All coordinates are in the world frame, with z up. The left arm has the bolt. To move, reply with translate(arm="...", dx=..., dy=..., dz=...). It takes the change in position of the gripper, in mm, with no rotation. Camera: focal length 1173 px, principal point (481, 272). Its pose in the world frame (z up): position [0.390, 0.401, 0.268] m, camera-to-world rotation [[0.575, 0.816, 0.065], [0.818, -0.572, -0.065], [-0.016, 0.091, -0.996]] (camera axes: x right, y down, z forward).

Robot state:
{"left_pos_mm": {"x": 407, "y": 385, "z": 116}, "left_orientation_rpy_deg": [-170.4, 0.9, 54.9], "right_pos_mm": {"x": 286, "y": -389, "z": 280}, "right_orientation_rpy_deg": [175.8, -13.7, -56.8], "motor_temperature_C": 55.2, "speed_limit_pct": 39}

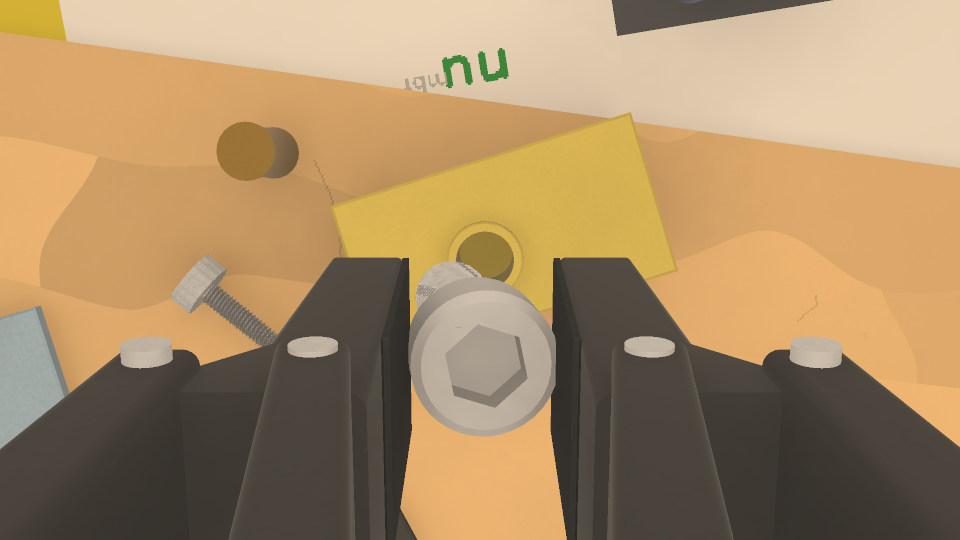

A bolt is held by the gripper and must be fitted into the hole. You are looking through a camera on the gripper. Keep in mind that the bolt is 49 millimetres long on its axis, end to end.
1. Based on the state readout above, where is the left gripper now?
{"x": 407, "y": 385, "z": 116}

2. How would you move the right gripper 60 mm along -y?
translate(arm="right", dx=0, dy=-60, dz=0)

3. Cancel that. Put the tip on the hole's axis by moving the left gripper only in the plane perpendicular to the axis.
translate(arm="left", dx=3, dy=4, dz=0)
